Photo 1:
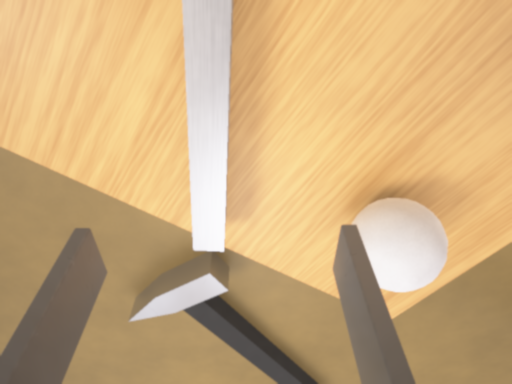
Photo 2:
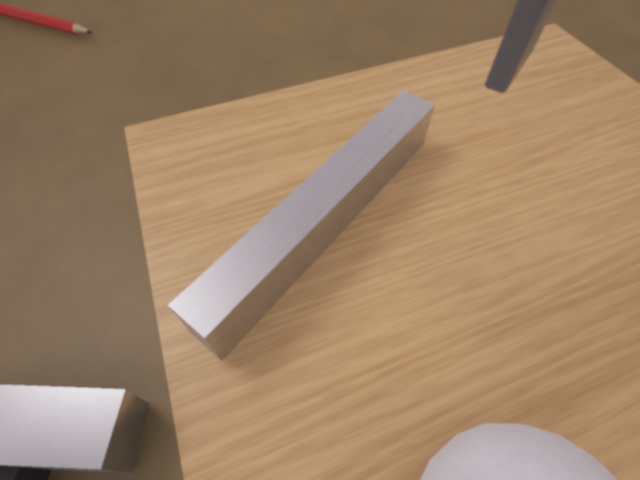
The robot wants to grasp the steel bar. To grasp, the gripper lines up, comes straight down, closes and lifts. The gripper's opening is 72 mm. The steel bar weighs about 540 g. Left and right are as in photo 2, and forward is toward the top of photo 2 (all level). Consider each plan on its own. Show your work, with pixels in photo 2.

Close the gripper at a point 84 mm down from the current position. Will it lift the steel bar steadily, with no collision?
Open fingertips: (278, 183) and (419, 258)
Their height above the table: 11 mm
Way in: clear.
The fingers overlap it by 15 mm from their tips.
Width at the pads: 17 mm
Once gripped, the pads press on it head-on.
Weight: about 540 g
Center of mass: (325, 206), 1 mm horizontally from the middle of where it's gripped
The pads can hold that.
Answer: Yes

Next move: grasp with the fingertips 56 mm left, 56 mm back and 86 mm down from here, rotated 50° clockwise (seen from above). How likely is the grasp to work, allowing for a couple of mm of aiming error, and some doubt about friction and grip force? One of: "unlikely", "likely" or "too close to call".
Open fingertips: (199, 260) and (184, 460)
Their height above the table: 10 mm
Way in: clear.
The fingers overlap it by 16 mm from their tips.
They meet a corner or a slope.
That's too steep for friction to hold.
Answer: unlikely
